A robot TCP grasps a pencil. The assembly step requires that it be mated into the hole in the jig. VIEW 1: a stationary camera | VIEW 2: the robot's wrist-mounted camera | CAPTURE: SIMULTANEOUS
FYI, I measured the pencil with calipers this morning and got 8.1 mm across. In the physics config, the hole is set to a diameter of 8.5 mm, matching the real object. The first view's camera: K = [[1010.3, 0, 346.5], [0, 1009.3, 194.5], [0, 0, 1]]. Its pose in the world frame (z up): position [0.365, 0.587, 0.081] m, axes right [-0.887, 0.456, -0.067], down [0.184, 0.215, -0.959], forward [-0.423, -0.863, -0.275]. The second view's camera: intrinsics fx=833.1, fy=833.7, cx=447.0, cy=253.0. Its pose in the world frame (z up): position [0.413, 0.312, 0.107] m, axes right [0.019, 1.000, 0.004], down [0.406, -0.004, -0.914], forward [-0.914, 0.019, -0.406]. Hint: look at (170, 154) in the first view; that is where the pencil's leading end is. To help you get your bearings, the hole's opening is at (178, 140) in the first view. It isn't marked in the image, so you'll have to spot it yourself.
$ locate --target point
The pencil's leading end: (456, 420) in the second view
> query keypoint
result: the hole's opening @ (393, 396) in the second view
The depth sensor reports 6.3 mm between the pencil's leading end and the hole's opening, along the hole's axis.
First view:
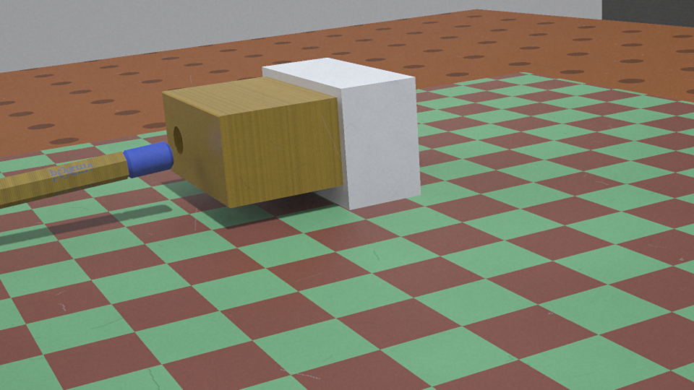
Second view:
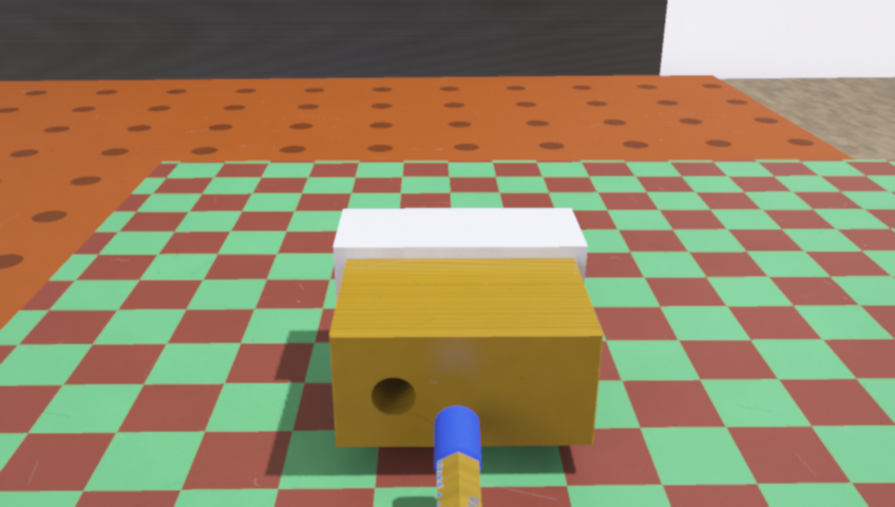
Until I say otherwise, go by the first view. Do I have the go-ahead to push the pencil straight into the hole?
Not yet. Tilt the pencil's tail end 3° up in the image, pivoting on its leading end. Shift the pencil 3.6 mm up in the image and 11.2 mm away from the camera. Then push it straight in.
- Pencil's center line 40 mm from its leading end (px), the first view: (26, 187)
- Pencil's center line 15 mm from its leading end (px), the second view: (458, 478)
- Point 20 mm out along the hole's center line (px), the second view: (388, 464)
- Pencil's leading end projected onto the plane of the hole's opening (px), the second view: (455, 400)
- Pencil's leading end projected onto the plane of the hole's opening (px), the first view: (191, 151)

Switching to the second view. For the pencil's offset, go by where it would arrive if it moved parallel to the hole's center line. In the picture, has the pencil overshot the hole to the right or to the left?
It has overshot to the right.

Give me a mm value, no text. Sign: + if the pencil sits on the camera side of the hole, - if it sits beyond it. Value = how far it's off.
-0.8
